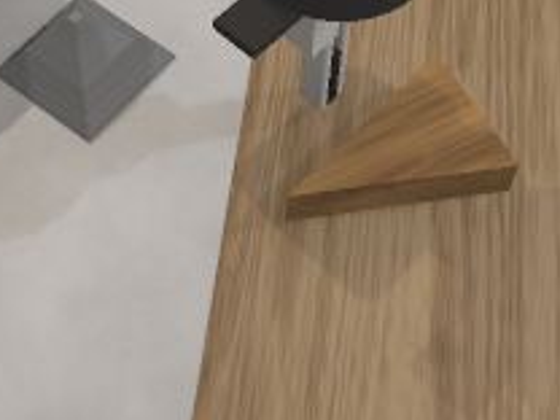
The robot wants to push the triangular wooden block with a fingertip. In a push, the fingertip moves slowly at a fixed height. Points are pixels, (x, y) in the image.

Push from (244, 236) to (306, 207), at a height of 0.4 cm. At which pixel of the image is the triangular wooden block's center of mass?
(412, 149)

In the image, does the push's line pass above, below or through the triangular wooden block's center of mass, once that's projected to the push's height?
Through it

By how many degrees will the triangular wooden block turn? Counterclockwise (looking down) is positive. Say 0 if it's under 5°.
0
